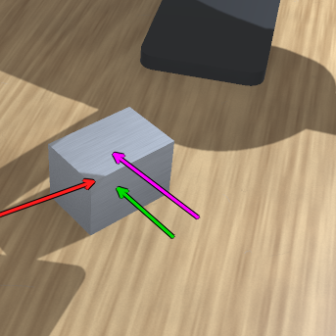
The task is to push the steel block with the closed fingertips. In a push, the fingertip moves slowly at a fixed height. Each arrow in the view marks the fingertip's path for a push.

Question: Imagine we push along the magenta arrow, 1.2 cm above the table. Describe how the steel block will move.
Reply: It slides, and turns counterclockwise by about 70° (seen from above).
